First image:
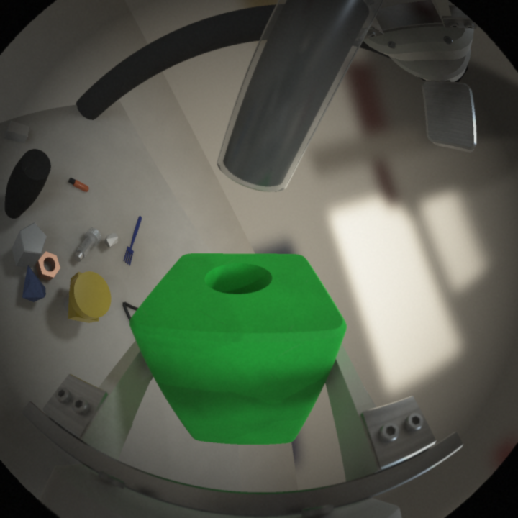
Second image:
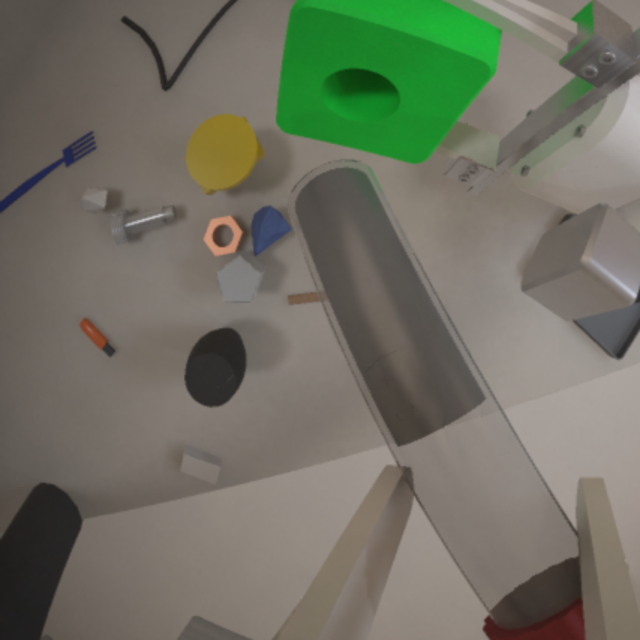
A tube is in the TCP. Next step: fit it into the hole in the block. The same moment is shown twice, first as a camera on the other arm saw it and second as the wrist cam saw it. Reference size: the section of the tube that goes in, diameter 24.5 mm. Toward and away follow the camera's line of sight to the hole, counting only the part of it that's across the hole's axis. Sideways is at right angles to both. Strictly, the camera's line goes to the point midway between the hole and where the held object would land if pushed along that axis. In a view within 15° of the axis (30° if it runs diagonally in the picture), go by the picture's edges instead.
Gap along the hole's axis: 37.6 mm

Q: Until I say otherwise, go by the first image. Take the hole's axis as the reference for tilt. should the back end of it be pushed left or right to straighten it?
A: left

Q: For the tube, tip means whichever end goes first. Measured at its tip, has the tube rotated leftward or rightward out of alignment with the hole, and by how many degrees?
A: Leftward, 18°

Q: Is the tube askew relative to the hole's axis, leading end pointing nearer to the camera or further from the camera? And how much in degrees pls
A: 29° further
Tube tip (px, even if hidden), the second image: (331, 193)
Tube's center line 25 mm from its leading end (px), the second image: (364, 268)
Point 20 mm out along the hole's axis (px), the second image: (344, 148)
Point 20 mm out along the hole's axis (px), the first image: (237, 224)
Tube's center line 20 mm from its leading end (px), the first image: (274, 118)
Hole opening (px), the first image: (238, 276)
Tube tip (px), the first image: (252, 173)
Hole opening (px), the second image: (359, 96)
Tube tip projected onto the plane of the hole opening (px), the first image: (251, 276)
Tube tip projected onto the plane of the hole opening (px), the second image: (362, 86)

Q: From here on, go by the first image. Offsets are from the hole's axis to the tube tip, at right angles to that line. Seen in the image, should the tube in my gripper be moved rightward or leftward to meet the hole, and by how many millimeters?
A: Leftward, 5.0 mm

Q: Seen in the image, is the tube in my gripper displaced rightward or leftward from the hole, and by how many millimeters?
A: Rightward, 5.0 mm

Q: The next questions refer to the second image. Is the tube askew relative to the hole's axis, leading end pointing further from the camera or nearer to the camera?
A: Further

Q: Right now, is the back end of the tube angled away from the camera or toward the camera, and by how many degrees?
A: Toward the camera, 20 degrees
